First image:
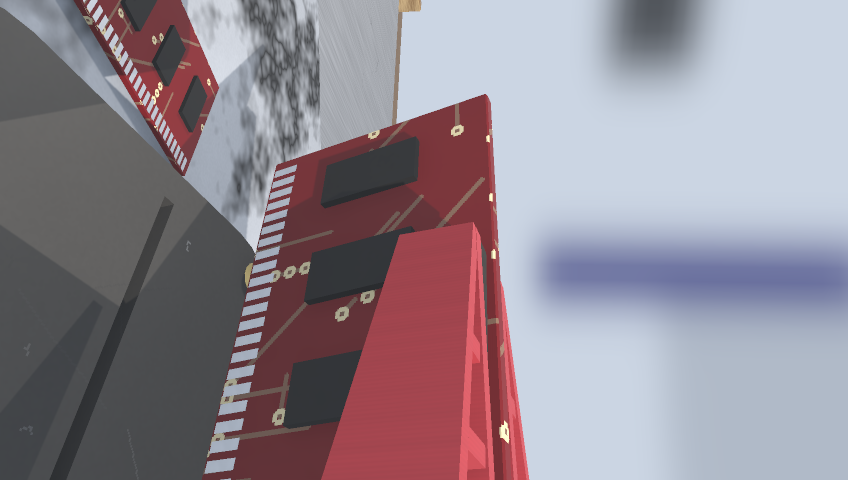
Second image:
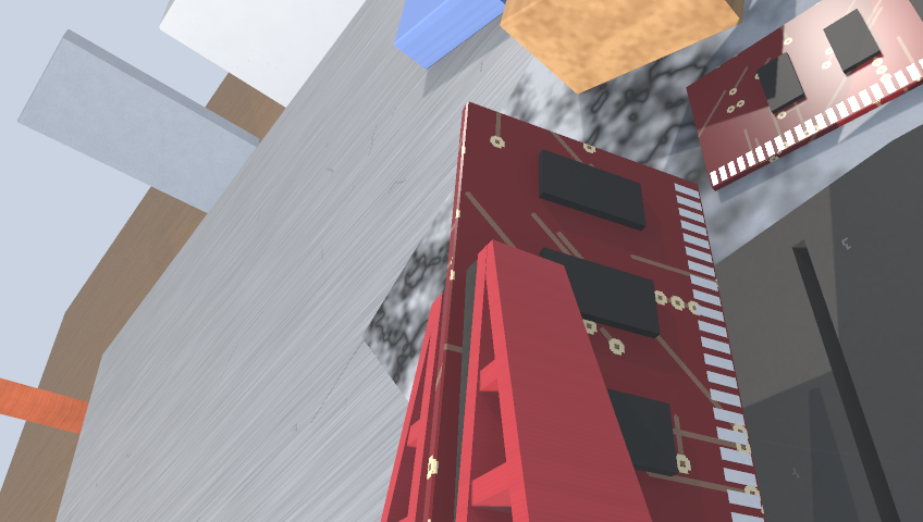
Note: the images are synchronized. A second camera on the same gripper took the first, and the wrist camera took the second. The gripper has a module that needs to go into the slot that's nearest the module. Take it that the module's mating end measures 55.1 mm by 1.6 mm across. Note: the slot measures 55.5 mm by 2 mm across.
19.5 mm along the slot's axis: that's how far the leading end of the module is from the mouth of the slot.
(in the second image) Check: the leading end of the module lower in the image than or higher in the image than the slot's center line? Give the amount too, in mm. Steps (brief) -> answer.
Leading end at (733,383), slot at (862,438)
Gap along the axis ≈ 19.5 mm
Pushed straight in, it lands at (860,418)
Its miss has a component of 18.0 px toward the top of the picture
Scale that way ≈ 8.79 px/mm
Offset = 18.0 / 8.79 = 2.0 mm
Final answer: Higher, 2.0 mm

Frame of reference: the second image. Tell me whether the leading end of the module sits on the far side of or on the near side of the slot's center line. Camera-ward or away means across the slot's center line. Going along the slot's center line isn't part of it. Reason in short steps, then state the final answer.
The second image: leading end at (733,383), slot at (862,438)
The first image: leading end at (238,342), slot at (100,373)
Let g be the gap along the axis, d the offset away from the second image's camera, and s the offset downward in the second image
s ≈ -2.0 mm
In the second image it looks 12.1 mm out along the axis: 0.59 g + 0.81 d + 0.02 s = 12.1
In the first image it looks 14.1 mm out along the axis: 0.67 g - 0.35 d - 0.65 s = 14.1
Solving: g = 19.5 mm, d = 0.8 mm
Final answer: Far side

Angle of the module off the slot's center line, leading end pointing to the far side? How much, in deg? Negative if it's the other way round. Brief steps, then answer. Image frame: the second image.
Leading end at (733,383)
30 mm back along its center line: (466,313)
If it were straight, that would be at (476,311)
The difference has a component of 11.0 px to the far side
At about 4.2 px/mm, that's 11.0 / 4.2 = 2.6 mm
Its rear end leans asin(2.6 / 30) = 5° that way, so its leading end points to the near side
Final answer: -5
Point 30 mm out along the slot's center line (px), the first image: (312,348)
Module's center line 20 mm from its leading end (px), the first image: (390,308)
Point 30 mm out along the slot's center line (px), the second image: (653,382)
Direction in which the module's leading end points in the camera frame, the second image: [0.92, 0.26, 0.28]
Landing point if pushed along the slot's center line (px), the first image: (109,358)
